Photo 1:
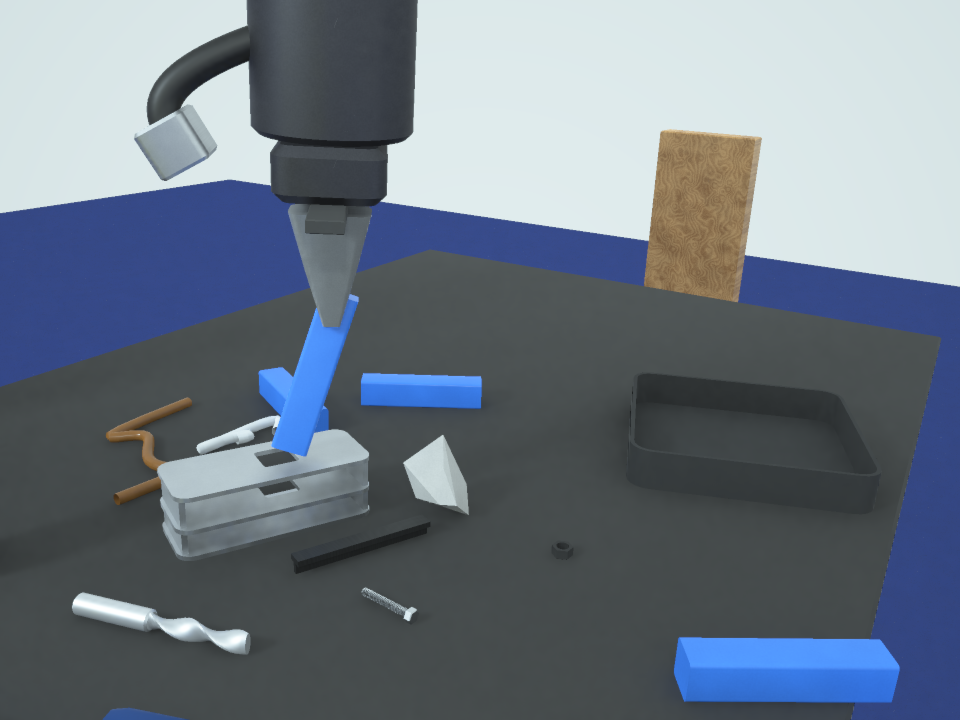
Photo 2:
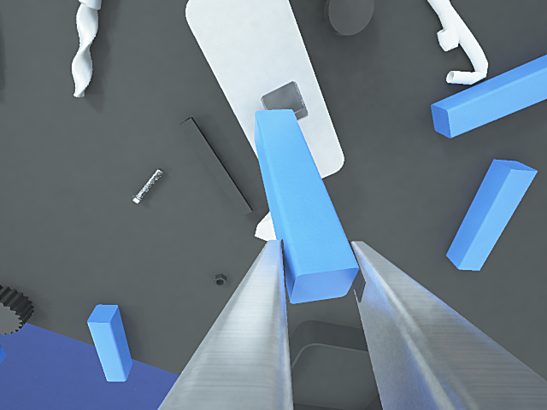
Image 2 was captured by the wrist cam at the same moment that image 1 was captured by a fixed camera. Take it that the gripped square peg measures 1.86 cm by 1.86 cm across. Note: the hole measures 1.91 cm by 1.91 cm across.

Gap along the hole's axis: 8.8 mm
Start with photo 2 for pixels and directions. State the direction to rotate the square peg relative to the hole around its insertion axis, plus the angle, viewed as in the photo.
counterclockwise, 25.9°
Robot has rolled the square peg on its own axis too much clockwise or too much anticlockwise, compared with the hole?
clockwise
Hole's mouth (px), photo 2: (285, 106)
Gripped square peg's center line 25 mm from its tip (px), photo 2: (283, 159)
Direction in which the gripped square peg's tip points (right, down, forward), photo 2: [-0.17, -0.73, 0.66]
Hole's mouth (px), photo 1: (276, 456)
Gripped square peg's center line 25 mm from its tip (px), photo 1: (304, 402)
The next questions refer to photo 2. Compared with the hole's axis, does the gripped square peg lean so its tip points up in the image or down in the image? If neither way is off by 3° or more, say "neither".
Up
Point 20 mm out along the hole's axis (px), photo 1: (274, 421)
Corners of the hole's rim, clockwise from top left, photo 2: (259, 97), (295, 79), (309, 115), (275, 131)
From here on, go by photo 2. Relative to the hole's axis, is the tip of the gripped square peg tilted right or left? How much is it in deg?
Left, 7.3°
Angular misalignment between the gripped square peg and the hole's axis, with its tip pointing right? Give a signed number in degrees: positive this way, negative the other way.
-7.3
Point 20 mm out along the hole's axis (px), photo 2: (289, 115)
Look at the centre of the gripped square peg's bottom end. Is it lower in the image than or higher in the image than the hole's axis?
Lower
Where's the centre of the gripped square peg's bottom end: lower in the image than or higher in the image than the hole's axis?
Lower
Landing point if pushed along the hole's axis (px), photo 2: (272, 122)
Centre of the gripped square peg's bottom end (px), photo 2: (273, 127)
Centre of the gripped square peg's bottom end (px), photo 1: (290, 446)
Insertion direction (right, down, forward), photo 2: [-0.04, -0.49, 0.87]
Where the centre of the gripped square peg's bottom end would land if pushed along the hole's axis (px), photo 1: (290, 461)
